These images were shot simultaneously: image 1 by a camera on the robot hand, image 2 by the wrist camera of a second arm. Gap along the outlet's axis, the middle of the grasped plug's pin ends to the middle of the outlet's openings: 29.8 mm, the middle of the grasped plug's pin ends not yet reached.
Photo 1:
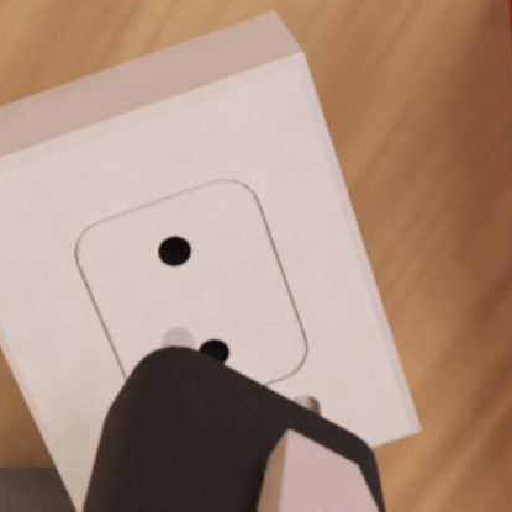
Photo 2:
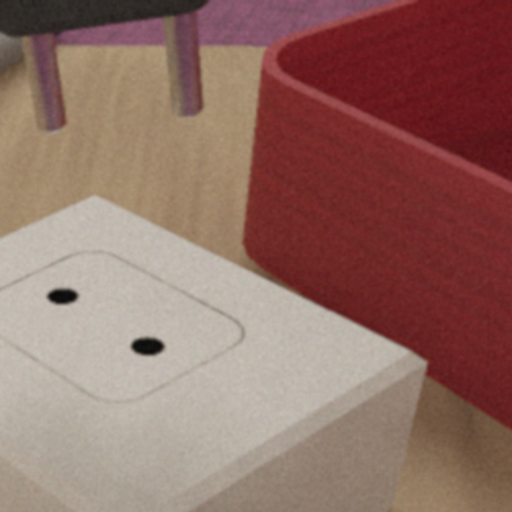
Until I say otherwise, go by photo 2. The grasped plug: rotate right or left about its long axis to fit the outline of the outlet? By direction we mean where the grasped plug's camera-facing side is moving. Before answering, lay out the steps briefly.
Across its tip, its midline runs from (38, 129) to (203, 110)
Matched to the outlet, that would run from (64, 103) to (178, 139)
So it's rolled about 42° right
Final answer: left
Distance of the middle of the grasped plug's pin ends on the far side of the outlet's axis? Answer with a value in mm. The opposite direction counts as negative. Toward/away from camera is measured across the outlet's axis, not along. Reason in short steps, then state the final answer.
Photo 2: tip at (119, 120), outlet at (103, 320)
Photo 1: tip at (242, 374), outlet at (194, 303)
Let g be the gap along the axis, d the offset away from photo 2's camera, and s the offset to the right in photo 2
s ≈ 1.4 mm
In photo 2 it looks 27.9 mm out along the axis: 0.83 g + 0.55 d = 27.9
In photo 1 it looks 10.2 mm out along the axis: 0.46 g - 0.73 d + 0.51 s = 10.2
Solving: g = 29.8 mm, d = 5.8 mm
Final answer: 5.8
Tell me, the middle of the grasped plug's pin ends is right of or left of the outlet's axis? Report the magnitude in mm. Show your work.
Tip at (119, 120), outlet at (103, 320)
Gap along the axis ≈ 29.8 mm
Pushed straight in, it lands at (113, 300)
Its miss has a component of 9.4 px right
Scale that way ≈ 6.5 px/mm
Offset = 9.4 / 6.5 = 1.4 mm
Final answer: right, 1.4 mm
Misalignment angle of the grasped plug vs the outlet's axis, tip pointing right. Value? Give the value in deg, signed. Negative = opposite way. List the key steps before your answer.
Tip at (119, 120)
10 mm back along its center line: (110, 51)
If it were straight, that would be at (121, 50)
The difference has a component of 10.4 px left
At about 7.47 px/mm, that's 10.4 / 7.47 = 1.4 mm
Its rear end leans asin(1.4 / 10) = 8° that way, so its tip points right
Final answer: 8
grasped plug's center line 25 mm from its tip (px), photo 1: (240, 482)
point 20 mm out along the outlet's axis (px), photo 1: (206, 368)
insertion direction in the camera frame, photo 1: [-0.10, -0.35, 0.93]
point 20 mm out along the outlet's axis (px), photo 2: (106, 202)
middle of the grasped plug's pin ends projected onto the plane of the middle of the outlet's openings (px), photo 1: (218, 276)
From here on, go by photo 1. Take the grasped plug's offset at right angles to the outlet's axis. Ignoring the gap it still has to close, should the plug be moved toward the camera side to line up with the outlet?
No
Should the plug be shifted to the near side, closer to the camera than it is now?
No
